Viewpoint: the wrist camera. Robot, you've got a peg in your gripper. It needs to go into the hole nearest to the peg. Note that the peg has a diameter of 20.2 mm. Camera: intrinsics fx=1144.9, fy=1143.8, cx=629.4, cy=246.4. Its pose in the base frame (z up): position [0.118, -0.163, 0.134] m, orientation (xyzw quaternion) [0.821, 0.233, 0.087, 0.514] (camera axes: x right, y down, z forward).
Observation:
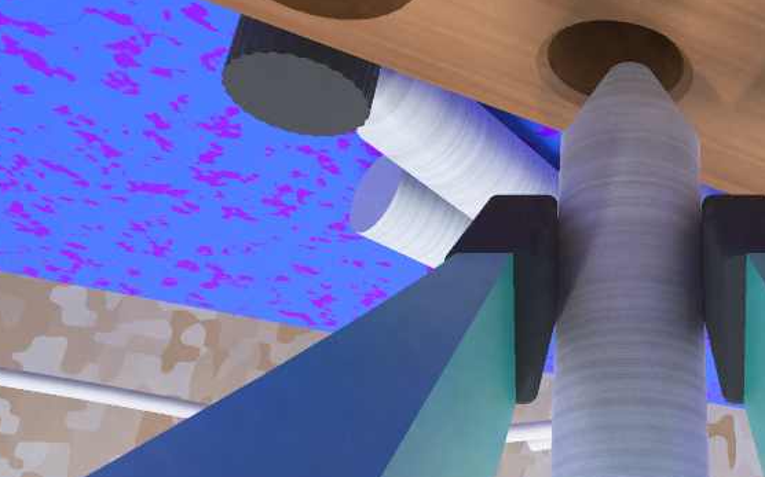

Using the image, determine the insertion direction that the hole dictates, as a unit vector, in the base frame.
[0.00, 0.00, -1.00]

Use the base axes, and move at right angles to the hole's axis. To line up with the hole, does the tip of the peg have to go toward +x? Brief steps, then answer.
Move to the right ≈ -2.3 mm, along [0.91, 0.40, 0.00]
Move further from the camera ≈ 0.1 mm, along [0.40, -0.91, 0.00]
x: -2.3 × 0.91 + 0.1 × 0.4 = -2.1 mm
=> no

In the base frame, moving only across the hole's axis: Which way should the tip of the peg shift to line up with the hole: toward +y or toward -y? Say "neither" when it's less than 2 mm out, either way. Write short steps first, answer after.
Move to the right ≈ -2.3 mm, along [0.91, 0.40, 0.00]
Move further from the camera ≈ 0.1 mm, along [0.40, -0.91, 0.00]
y: -2.3 × 0.4 + 0.1 × -0.91 = -1.0 mm
=> neither

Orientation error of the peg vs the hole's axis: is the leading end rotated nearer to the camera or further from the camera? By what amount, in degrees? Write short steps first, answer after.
If it were straight, the peg would be seen about 54° from end-on
It's seen about 56° from end-on
Its tail end leans 56 - 54 = 2° further from the camera, so its leading end points nearer to the camera
=> 2° nearer

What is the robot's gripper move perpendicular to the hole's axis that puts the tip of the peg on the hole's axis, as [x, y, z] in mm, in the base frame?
[-2.1, -1.1, 0.0]

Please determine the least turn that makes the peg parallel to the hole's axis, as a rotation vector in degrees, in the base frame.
[1, -6, 0]

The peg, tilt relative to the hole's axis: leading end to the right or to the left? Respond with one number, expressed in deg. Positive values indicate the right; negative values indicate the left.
-6

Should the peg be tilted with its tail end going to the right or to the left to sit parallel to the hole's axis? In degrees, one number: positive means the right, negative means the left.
-6

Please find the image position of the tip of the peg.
(629, 74)

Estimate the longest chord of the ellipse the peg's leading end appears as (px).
43

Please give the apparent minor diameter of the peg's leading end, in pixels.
25

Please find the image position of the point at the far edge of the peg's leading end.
(628, 86)

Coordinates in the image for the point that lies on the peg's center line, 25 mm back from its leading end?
(629, 223)

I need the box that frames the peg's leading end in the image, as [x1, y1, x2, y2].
[608, 62, 651, 86]

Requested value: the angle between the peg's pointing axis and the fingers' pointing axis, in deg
53

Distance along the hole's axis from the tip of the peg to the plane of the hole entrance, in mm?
0.5 mm

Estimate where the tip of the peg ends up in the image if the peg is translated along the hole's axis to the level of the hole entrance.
(630, 72)

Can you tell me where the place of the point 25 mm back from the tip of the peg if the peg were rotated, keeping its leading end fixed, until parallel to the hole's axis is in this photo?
(612, 220)
